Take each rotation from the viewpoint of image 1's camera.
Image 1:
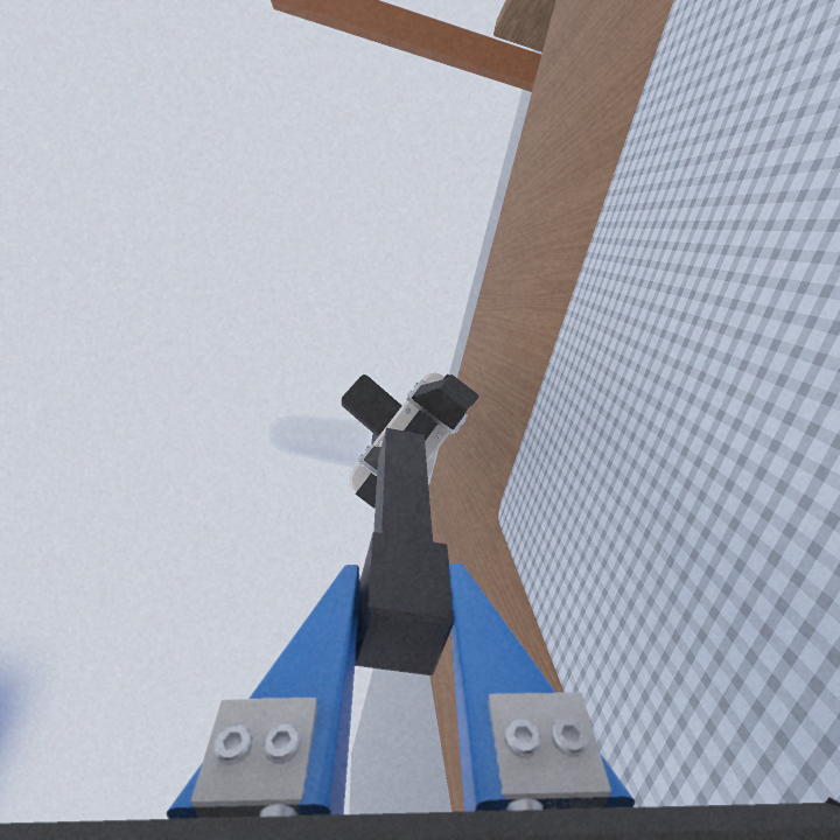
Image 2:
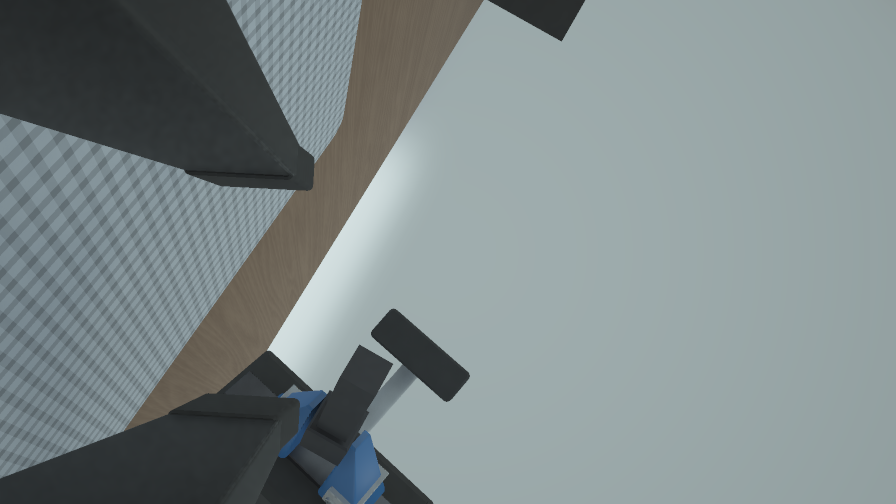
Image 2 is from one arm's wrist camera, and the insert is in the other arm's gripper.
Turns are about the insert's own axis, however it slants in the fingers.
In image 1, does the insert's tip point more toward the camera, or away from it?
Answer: Away
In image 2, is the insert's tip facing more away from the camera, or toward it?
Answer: Toward
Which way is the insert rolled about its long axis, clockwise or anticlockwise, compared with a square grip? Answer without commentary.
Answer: Clockwise
